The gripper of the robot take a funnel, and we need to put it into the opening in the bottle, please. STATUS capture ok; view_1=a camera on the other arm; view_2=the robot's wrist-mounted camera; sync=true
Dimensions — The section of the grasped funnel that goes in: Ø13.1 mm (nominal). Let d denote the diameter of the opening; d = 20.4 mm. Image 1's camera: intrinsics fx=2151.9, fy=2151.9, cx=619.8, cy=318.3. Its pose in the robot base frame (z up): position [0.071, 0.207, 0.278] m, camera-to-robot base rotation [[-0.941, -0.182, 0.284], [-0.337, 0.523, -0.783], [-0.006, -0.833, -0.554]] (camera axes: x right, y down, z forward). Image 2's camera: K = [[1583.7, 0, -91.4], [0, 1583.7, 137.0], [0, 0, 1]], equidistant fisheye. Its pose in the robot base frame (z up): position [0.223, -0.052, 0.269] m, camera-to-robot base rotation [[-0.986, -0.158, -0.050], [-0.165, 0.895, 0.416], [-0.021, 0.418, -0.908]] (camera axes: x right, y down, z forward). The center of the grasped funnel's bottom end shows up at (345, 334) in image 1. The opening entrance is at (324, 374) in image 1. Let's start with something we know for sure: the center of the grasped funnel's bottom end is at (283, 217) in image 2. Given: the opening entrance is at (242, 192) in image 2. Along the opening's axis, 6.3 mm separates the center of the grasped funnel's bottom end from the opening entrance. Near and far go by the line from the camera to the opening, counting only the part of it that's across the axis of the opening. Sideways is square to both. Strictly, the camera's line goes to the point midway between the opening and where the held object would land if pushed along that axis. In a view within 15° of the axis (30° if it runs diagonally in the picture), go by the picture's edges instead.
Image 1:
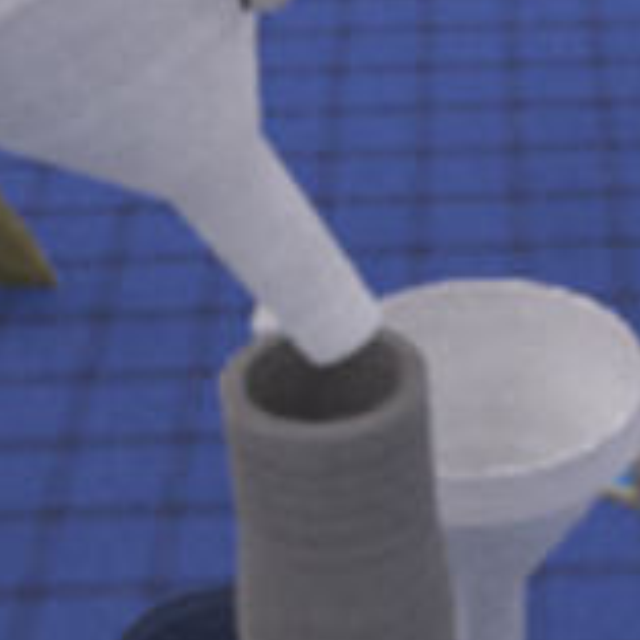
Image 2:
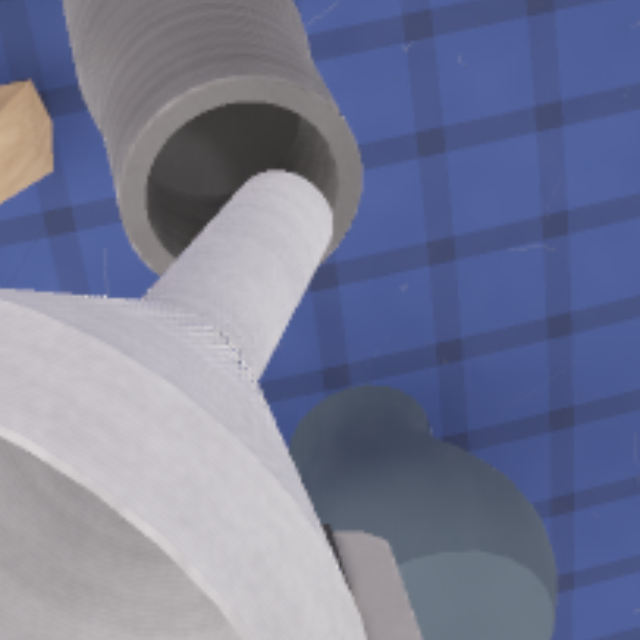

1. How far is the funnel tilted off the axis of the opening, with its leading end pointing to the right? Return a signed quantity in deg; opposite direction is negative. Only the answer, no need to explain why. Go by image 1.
29

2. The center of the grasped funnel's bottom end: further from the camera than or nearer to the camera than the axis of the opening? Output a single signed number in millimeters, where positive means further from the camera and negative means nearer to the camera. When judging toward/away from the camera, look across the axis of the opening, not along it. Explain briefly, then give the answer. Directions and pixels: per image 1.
Image 1: leading end at (345, 334), opening at (324, 374)
Image 2: leading end at (283, 217), opening at (242, 192)
Let g be the gap along the axis, d the offset away from image 1's camera, and s the offset to the right in image 1
s ≈ 3.0 mm
In image 1 it looks 4.7 mm out along the axis: 0.82 g + 0.57 d = 4.7
In image 2 it looks 3.9 mm out along the axis: 0.48 g - 0.88 d + 0.06 s = 3.9
Solving: g = 6.3 mm, d = -0.8 mm
Answer: -0.8

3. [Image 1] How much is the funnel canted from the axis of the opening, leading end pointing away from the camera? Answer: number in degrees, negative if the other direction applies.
-6
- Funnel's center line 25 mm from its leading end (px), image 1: (225, 180)
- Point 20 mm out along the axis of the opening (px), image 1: (310, 237)
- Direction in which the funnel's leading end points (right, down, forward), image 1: [0.50, 0.72, 0.47]
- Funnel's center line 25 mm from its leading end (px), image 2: (190, 351)
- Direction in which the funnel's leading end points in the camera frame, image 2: [0.51, -0.43, 0.75]
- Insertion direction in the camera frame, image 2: [0.02, -0.42, 0.91]
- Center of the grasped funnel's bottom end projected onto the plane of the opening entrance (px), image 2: (272, 189)
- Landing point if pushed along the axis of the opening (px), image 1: (349, 375)
